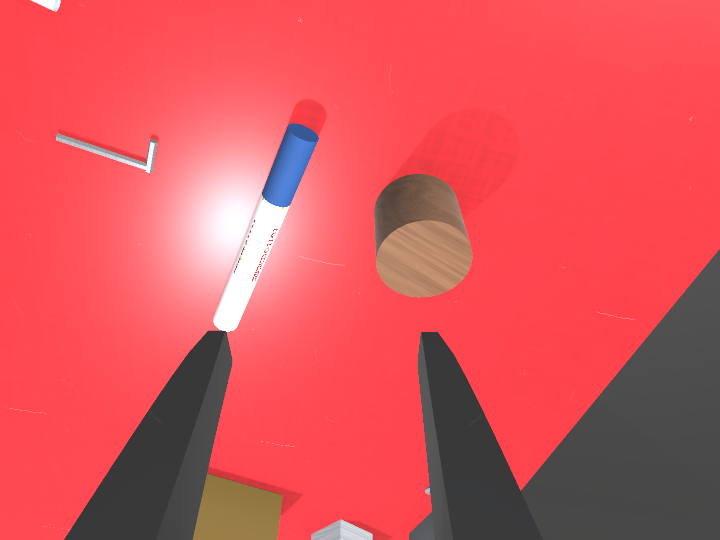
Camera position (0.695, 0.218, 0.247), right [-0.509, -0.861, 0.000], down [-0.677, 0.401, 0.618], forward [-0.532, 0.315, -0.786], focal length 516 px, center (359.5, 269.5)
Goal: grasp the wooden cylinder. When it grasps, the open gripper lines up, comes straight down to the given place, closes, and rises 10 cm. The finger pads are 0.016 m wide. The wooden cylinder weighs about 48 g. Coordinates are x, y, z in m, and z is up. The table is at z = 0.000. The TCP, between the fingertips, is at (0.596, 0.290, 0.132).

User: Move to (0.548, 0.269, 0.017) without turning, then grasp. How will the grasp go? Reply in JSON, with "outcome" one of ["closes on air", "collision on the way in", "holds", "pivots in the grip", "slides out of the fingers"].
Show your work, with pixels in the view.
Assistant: Open fingertips: (361, 228) and (475, 229)
Their height above the table: 0.017 m
Way in: clear.
The fingers overlap it by 0.029 m from their tips.
Width at the pads: 0.046 m
Once gripped, the pads press on it head-on.
Weight: about 48 g
Center of mass: (419, 234), 0.001 m horizontally from the middle of where it's gripped
The pads can hold that.
Answer: {"outcome": "holds"}
